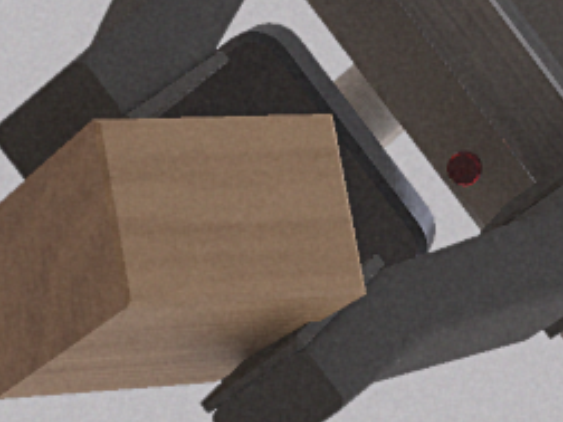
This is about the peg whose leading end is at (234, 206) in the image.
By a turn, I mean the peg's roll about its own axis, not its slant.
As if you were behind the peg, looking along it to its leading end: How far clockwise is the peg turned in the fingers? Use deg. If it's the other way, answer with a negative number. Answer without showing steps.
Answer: -31

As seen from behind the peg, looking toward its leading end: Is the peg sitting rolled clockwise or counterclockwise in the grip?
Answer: Counterclockwise

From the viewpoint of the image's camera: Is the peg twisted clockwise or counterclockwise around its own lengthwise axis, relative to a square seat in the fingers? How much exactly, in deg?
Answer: 31° clockwise

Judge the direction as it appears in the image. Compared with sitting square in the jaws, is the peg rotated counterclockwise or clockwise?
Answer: Clockwise
